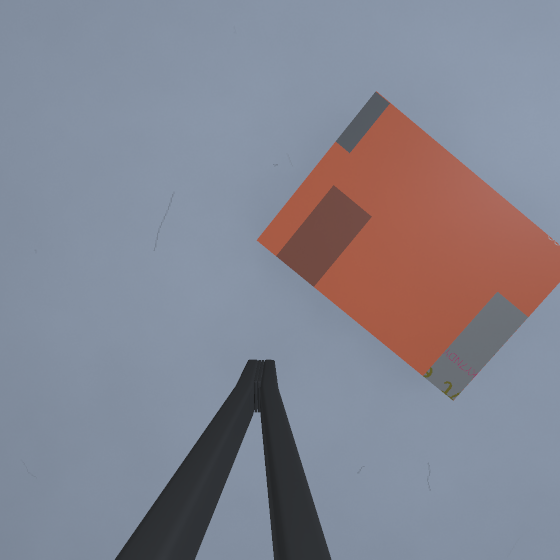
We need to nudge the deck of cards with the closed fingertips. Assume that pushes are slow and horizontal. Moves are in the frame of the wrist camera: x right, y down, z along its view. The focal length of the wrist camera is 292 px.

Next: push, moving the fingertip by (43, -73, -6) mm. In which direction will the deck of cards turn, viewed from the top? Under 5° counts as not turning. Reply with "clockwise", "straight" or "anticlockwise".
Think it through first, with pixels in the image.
The push goes from (261, 373) to (374, 186).
In the image, it goes mostly up.
The center of mass is at (405, 251).
The push's line passes left of the center of mass.
Pushing up, left of the center of mass, turns it clockwise.
Answer: clockwise
